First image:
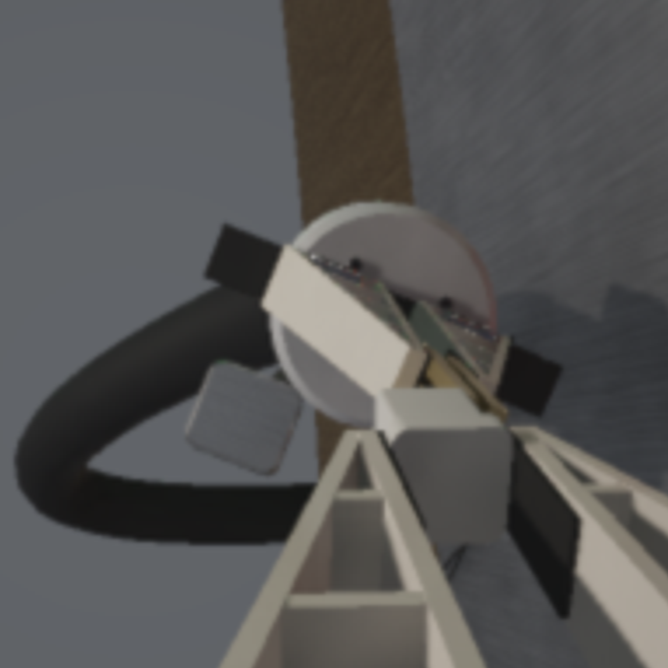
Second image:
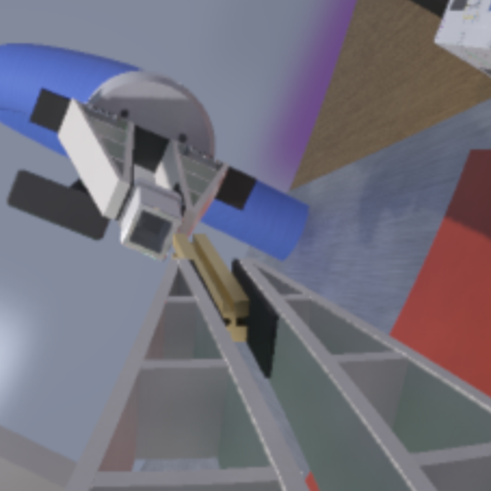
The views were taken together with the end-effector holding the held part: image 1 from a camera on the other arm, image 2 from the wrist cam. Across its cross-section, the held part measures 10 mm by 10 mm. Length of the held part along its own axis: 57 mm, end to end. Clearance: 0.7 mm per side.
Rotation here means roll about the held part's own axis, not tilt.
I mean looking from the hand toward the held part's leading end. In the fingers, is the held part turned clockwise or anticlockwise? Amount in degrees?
0°
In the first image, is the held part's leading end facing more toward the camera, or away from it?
Toward
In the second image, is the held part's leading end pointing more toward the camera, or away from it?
Away
